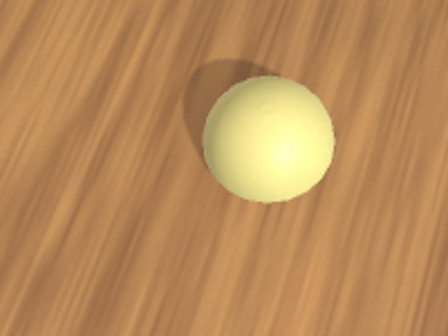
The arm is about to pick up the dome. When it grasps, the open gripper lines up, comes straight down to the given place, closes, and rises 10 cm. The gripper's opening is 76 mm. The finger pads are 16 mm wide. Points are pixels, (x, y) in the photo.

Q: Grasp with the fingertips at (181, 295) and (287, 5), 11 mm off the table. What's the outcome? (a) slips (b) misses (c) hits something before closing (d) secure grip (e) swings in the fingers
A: a
